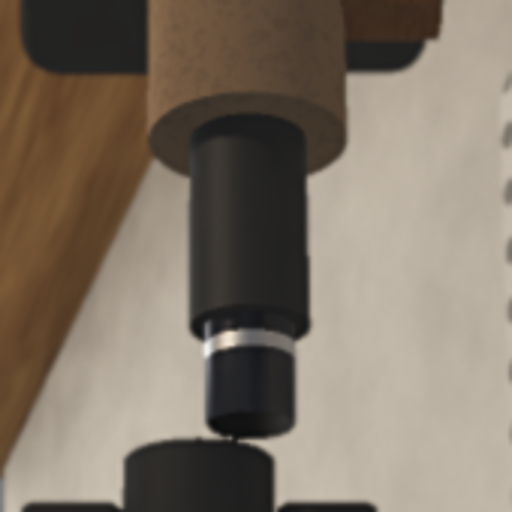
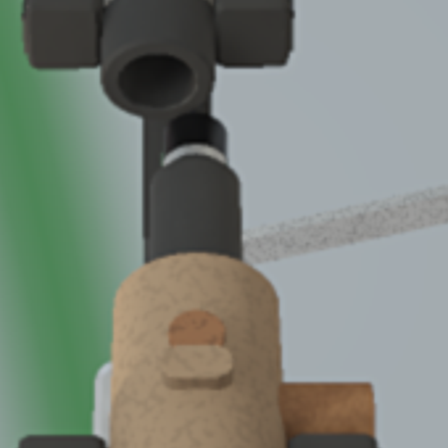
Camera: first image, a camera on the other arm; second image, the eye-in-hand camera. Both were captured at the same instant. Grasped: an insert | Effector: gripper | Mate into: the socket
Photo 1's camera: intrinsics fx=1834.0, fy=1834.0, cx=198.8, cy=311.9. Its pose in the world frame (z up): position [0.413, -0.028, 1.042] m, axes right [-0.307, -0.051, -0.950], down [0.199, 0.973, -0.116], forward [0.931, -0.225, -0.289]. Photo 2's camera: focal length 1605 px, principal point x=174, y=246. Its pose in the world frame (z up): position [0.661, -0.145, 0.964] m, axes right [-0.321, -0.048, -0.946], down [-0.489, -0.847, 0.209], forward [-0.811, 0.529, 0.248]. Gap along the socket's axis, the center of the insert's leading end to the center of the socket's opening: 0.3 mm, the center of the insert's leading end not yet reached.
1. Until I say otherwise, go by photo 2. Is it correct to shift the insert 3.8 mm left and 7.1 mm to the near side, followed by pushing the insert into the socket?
Not yet. Swing the insert's tail end 3 degrees to the far side, pivoting on its tip. Then make that move, and guide it straight in.
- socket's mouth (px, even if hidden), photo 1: x=199, y=457
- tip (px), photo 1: x=250, y=425
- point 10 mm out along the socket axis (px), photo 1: x=199, y=330
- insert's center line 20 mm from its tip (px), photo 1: x=248, y=174
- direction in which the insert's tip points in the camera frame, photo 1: [0.00, 0.92, -0.39]
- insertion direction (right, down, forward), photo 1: [0.00, 0.94, -0.35]
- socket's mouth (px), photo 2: x=157, y=82
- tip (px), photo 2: x=195, y=134
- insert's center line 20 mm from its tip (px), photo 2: x=196, y=285
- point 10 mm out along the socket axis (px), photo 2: x=156, y=158
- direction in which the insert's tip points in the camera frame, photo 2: [0.00, -0.75, 0.67]
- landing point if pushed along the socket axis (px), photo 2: x=195, y=132
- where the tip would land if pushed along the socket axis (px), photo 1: x=250, y=429
